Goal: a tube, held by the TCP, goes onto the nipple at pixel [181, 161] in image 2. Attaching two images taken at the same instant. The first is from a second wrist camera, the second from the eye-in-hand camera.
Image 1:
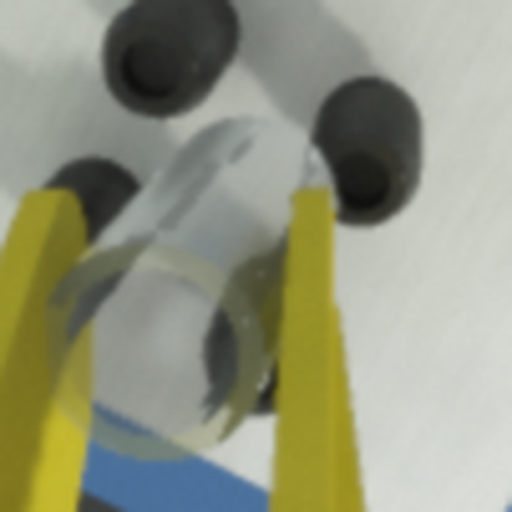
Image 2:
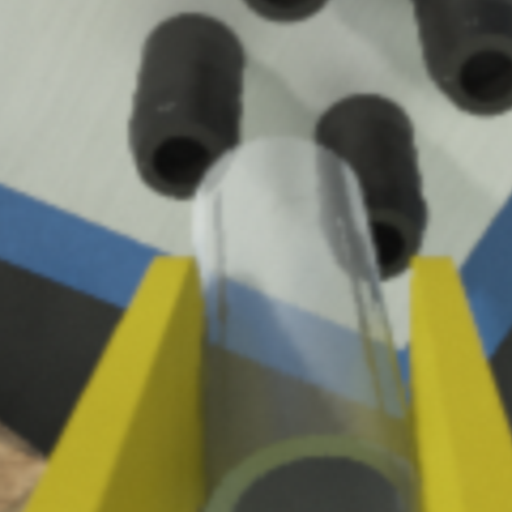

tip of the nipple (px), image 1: (359, 181)
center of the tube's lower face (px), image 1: (250, 201)
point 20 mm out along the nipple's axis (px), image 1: (348, 243)
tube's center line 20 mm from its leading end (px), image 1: (205, 270)
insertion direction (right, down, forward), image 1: [0.04, -0.30, 0.95]
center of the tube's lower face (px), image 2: (278, 207)
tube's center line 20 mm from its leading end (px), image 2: (295, 347)
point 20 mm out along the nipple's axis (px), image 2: (167, 286)
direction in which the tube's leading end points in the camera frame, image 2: [-0.11, -0.42, 0.90]
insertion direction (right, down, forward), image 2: [-0.04, -0.42, 0.91]
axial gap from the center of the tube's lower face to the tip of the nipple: 8.1 mm
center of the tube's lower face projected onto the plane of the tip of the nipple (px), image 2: (278, 161)
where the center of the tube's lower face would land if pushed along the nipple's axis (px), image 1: (259, 178)

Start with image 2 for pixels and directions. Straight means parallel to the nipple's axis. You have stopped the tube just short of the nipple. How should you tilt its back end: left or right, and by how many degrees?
Left, 3.6°

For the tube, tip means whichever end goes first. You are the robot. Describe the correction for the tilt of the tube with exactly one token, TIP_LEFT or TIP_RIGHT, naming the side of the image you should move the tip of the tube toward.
TIP_RIGHT

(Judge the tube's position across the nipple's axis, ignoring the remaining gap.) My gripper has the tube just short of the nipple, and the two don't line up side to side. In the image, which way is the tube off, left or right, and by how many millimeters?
Right, 9.3 mm

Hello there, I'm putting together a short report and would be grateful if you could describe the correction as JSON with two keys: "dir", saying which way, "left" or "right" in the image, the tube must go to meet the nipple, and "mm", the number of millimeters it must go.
{"dir": "left", "mm": 9.3}

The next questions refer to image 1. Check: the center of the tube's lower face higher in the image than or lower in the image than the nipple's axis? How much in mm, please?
higher, 0.2 mm
